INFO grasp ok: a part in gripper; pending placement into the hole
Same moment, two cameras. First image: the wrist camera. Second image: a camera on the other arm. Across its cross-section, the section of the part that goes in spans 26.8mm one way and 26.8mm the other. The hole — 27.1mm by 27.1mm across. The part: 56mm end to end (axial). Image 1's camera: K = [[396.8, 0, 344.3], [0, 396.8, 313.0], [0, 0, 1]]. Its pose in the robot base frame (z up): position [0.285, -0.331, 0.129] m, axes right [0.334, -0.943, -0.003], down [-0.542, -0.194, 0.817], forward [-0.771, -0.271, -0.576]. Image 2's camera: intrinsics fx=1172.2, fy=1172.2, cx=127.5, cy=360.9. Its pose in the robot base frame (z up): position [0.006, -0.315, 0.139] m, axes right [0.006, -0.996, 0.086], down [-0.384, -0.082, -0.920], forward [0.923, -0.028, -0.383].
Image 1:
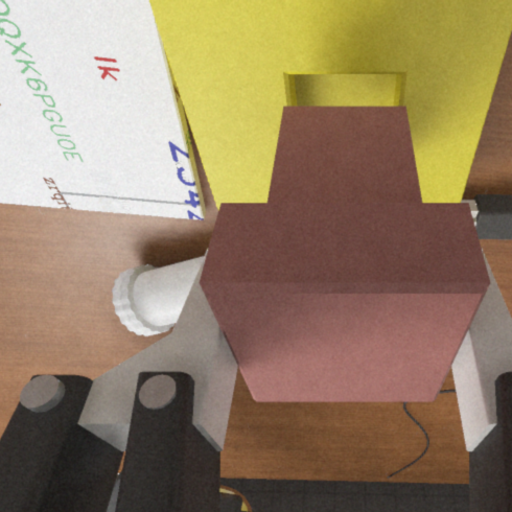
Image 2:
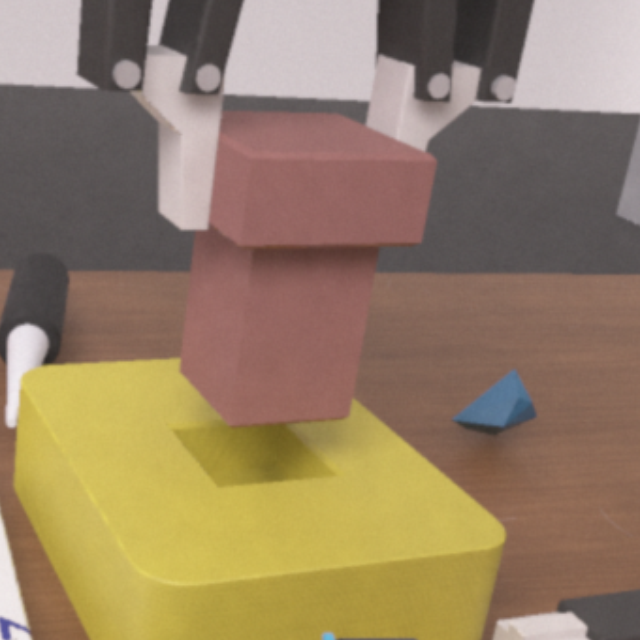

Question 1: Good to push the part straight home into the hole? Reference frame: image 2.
Yes. It's lined up and straight, so slide it straight in.

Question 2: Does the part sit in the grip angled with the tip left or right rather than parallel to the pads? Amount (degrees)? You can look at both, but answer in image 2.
0°
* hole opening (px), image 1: [345, 130]
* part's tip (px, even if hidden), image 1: [344, 158]
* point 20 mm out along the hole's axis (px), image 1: [344, 177]
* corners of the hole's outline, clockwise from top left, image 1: [287, 76], [402, 76], [391, 175], [298, 174]
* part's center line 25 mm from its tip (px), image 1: [344, 228]
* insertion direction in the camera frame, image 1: [0.00, -0.82, 0.58]
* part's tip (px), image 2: [261, 398]
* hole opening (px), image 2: [253, 448]
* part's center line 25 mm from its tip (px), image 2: [277, 285]
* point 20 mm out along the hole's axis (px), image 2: [265, 362]
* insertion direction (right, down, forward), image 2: [-0.09, 0.92, 0.38]
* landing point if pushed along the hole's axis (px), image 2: [253, 449]
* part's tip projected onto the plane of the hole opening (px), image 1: [344, 131]
